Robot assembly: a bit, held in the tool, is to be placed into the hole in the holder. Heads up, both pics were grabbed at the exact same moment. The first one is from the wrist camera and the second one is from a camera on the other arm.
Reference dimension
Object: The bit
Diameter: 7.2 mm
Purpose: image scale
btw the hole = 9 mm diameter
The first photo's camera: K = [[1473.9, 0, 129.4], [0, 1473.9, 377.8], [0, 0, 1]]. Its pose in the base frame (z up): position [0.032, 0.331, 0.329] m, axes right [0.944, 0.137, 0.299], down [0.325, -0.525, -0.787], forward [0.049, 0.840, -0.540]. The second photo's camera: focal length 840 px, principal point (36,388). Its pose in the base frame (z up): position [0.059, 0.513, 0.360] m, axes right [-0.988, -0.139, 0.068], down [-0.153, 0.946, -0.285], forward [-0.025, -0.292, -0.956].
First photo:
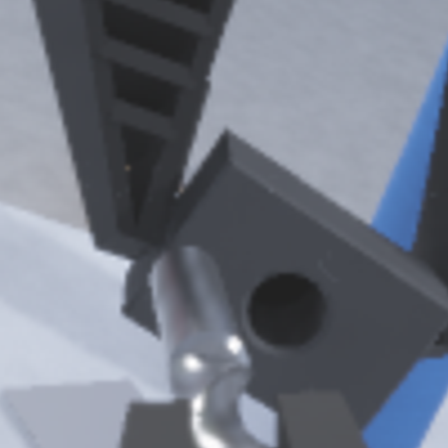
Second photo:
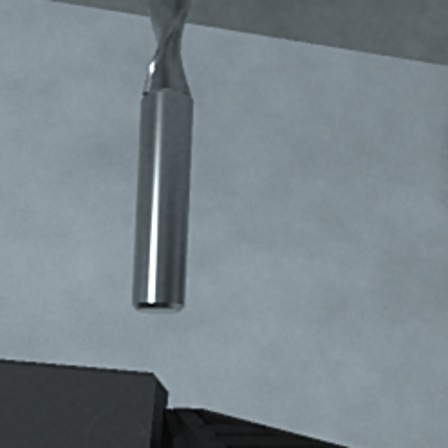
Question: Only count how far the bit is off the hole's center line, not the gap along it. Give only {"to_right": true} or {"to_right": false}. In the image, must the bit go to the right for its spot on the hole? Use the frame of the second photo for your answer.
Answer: {"to_right": false}
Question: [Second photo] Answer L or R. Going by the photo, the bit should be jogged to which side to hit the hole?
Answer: L
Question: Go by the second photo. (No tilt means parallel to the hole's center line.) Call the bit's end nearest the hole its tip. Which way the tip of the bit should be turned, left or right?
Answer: It should be turned to the left.
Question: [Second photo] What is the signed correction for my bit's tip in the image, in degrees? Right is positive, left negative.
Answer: -3°
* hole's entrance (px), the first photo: (287,312)
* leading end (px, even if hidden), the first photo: (184,277)
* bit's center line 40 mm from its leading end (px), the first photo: (221,417)
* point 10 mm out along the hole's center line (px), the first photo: (294,341)
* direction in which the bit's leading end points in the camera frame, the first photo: [-0.04, -0.34, 0.94]
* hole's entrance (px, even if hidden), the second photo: (50,370)
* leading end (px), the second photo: (157,311)
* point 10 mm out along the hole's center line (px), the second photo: (58,299)
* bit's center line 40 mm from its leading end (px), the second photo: (170,21)
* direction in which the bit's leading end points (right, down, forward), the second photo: [-0.05, 1.00, -0.04]
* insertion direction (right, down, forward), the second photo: [-0.11, 0.99, -0.07]
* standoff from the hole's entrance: 9.5 mm
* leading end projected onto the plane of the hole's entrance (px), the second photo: (150,380)
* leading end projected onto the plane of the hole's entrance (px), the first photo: (183,253)
